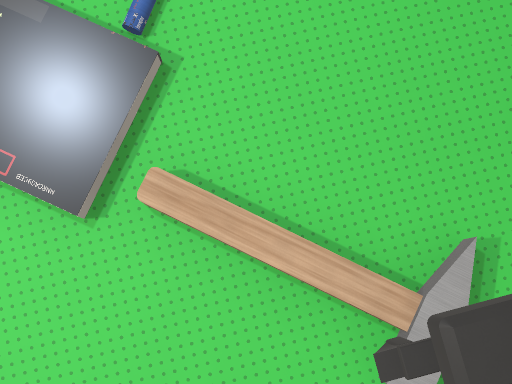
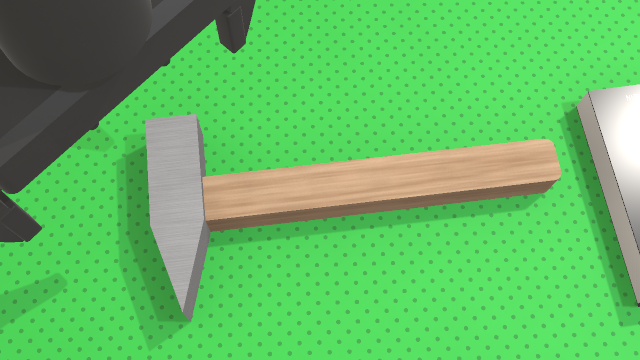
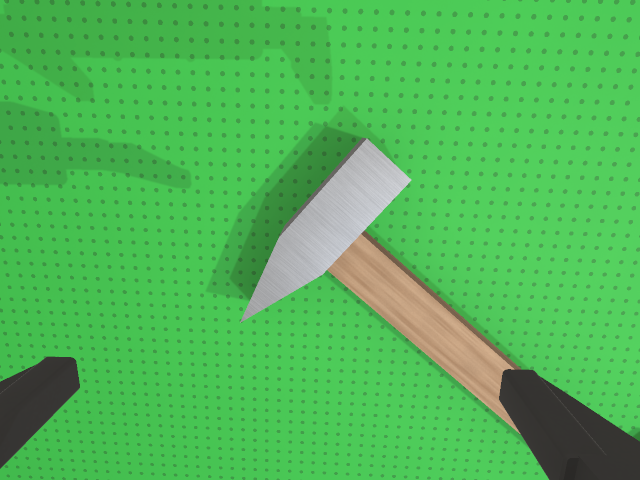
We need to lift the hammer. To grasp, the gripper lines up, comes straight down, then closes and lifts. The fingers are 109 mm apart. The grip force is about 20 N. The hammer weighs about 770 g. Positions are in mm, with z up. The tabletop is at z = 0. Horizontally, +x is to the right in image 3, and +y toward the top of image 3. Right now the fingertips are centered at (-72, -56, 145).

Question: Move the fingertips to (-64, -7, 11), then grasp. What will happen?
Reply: It slips out as the fingers close.

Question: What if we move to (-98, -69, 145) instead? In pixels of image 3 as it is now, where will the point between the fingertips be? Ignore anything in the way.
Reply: (194, 419)

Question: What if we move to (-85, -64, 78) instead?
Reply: (274, 303)

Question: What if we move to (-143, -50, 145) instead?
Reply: (14, 352)
